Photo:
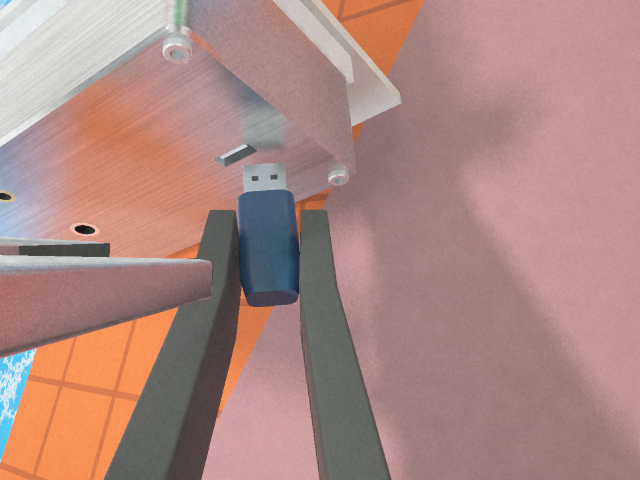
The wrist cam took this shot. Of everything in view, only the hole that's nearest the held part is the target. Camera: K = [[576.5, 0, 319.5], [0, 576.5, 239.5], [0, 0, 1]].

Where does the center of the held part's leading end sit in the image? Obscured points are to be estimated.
[264, 168]
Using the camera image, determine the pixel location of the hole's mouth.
[235, 155]
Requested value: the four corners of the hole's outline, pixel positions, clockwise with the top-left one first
[213, 159], [246, 142], [258, 151], [225, 167]
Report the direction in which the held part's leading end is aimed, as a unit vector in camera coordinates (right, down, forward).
[-0.10, -0.80, 0.59]
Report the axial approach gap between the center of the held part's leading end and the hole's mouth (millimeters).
4
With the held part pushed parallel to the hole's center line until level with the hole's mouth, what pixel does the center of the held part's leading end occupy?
[264, 157]
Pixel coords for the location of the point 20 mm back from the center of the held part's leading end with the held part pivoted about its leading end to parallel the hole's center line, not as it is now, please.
[265, 229]
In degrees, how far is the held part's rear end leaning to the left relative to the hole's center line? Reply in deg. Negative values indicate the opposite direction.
-1
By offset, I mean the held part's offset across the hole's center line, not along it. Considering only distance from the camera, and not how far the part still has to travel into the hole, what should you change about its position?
Move it closer to the camera
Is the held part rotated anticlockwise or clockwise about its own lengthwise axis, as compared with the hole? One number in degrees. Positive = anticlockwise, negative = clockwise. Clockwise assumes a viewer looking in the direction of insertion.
-36
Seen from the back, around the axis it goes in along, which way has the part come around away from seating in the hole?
Clockwise
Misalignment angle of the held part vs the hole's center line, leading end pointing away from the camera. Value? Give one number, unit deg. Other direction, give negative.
9
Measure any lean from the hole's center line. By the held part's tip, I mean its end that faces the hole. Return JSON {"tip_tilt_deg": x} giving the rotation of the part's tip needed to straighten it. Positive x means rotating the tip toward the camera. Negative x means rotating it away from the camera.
{"tip_tilt_deg": 9}
